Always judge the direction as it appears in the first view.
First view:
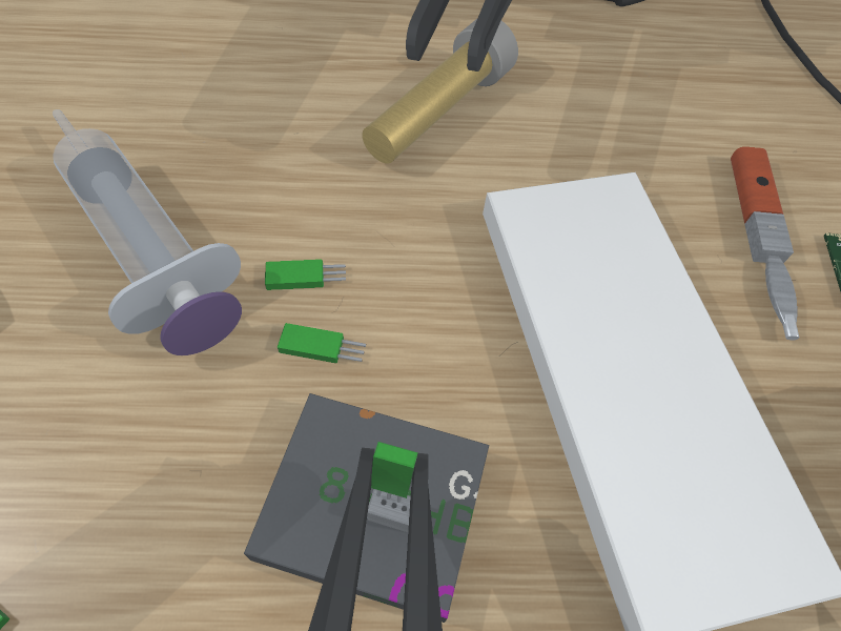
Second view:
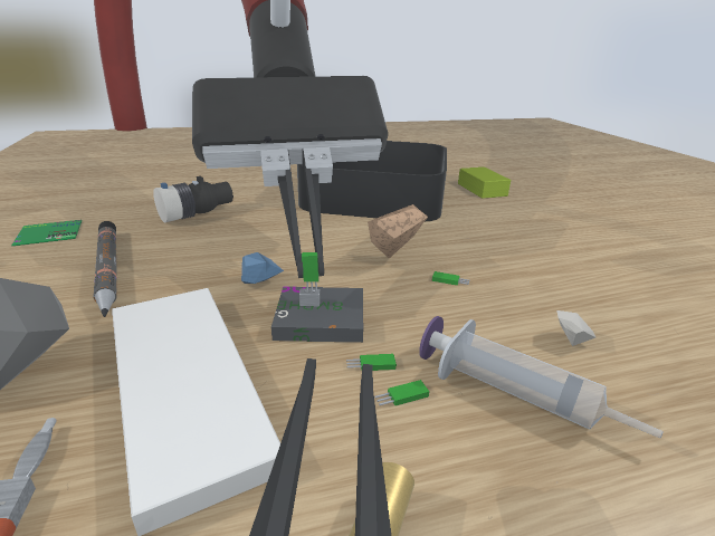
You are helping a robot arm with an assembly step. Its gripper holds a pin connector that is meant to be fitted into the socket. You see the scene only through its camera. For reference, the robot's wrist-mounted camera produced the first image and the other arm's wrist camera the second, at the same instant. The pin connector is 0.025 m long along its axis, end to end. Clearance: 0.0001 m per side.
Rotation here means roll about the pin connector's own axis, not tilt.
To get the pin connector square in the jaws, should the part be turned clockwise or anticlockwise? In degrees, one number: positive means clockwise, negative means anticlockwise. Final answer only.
-10
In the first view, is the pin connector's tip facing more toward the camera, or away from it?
Away
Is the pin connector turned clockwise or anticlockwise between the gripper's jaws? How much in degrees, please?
Clockwise, 10°
